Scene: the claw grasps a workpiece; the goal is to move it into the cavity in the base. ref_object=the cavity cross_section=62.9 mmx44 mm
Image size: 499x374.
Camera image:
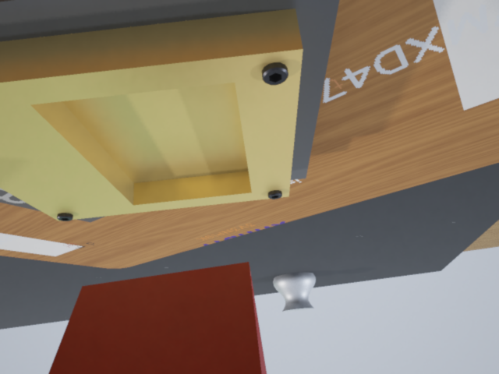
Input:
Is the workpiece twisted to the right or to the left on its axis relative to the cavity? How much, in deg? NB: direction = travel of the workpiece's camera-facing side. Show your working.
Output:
Across its leading end, its midline runs from (123, 355) to (258, 335)
Matched to the cavity, that would run from (123, 355) to (258, 335)
So it's rolled about 0°
=> 0°
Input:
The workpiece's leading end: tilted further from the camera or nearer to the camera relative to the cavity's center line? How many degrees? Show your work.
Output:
If it were straight, the workpiece would be seen about 89° from end-on
It's seen about 55° from end-on
Its rear end leans 89 - 55 = 34° nearer to the camera, so its leading end points further from the camera
=> further, 34°
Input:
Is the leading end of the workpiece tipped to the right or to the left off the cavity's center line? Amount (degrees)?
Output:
right, 5°
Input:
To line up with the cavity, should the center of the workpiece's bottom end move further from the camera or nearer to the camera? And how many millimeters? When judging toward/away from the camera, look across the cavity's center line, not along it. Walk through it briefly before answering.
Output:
Leading end at (190, 345), cavity at (170, 160)
Gap along the axis ≈ 50.1 mm
Pushed straight in, it lands at (186, 184)
Its miss has a component of 23.9 px further from the camera
Scale that way ≈ 1.39 px/mm
Offset = 23.9 / 1.39 = 17.2 mm
=> nearer, 17.2 mm
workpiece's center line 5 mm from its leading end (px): (190, 361)
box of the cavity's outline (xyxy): [30, 82, 251, 205]
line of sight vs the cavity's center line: 62°
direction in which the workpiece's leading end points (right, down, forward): [-0.09, -0.54, 0.84]
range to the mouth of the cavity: 11.2 cm
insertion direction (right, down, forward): [-0.09, -0.92, 0.38]
